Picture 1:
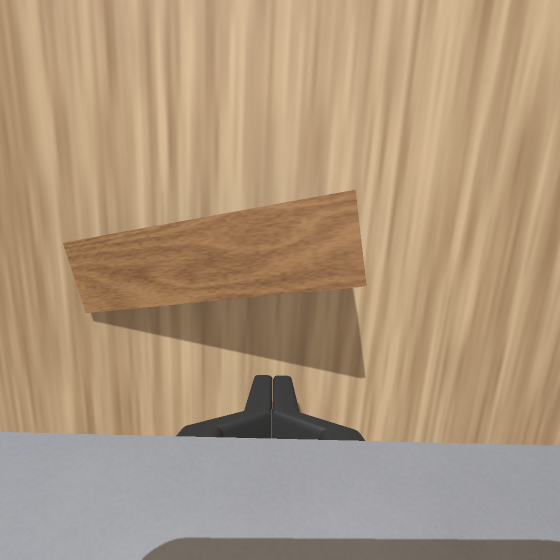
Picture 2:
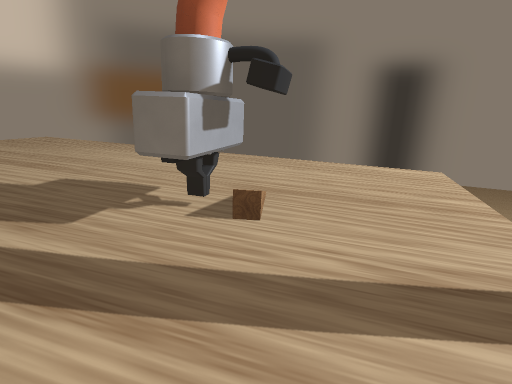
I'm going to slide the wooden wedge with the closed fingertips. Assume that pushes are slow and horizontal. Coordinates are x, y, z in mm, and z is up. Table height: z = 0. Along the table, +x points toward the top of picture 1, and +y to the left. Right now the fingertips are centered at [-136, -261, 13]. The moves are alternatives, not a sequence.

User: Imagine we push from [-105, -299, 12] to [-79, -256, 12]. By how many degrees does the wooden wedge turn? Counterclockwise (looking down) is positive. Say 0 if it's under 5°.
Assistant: 16

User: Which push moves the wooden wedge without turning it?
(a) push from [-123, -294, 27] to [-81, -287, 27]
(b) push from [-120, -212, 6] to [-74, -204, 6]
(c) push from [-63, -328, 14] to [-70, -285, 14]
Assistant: (c)

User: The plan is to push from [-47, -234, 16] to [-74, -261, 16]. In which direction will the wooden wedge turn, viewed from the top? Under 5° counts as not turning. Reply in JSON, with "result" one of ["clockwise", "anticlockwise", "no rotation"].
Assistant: {"result": "clockwise"}
